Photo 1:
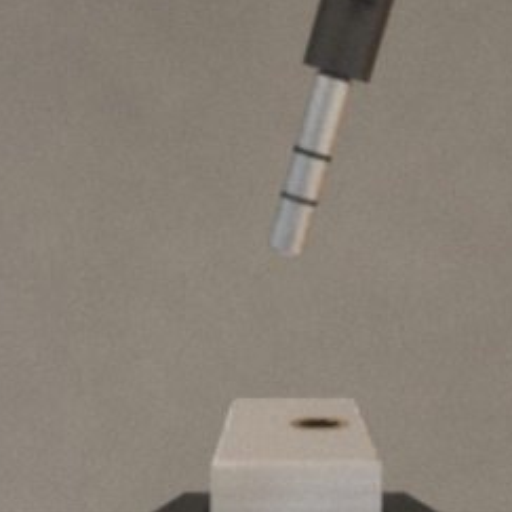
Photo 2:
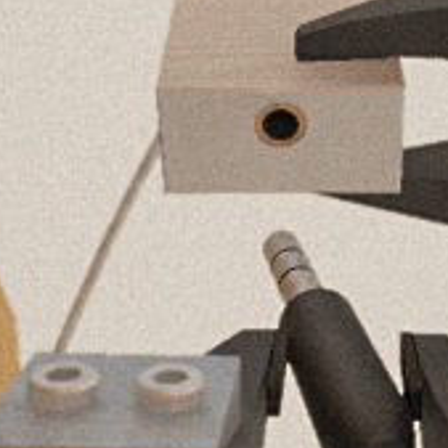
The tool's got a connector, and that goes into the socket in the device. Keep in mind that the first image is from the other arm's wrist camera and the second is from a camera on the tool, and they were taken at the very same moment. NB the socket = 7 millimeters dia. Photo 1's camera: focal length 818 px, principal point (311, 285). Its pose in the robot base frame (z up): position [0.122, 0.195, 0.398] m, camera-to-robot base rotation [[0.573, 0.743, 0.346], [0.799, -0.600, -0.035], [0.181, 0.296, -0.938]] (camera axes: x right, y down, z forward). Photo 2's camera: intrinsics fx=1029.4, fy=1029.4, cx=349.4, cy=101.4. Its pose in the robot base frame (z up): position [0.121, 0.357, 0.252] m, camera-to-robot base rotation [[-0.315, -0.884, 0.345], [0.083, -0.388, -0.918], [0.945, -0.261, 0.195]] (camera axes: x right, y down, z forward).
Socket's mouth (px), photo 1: (319, 423)
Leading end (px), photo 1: (283, 252)
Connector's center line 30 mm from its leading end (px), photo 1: (335, 73)
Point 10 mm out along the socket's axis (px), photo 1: (320, 364)
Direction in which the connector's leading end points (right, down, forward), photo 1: [-0.28, 0.94, 0.22]
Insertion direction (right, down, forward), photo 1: [-0.01, 1.00, 0.05]
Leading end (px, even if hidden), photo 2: (280, 245)
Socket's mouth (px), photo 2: (280, 124)
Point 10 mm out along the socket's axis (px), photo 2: (280, 153)
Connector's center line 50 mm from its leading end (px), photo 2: (350, 397)
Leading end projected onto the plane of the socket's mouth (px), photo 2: (280, 152)
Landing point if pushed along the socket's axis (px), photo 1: (282, 423)
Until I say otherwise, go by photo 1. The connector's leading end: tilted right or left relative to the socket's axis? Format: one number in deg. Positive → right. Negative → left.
-16
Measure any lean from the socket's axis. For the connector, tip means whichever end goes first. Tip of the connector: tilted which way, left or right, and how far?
16° to the left
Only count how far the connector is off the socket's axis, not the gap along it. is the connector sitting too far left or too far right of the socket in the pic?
too far left
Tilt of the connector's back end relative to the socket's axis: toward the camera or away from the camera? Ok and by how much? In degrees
Toward, 10 deg
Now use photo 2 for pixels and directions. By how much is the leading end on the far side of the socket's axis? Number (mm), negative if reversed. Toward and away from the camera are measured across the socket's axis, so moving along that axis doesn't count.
6.2
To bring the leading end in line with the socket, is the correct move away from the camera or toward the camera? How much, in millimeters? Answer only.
Toward, 6.2 mm
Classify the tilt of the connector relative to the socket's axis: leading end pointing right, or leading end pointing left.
Left
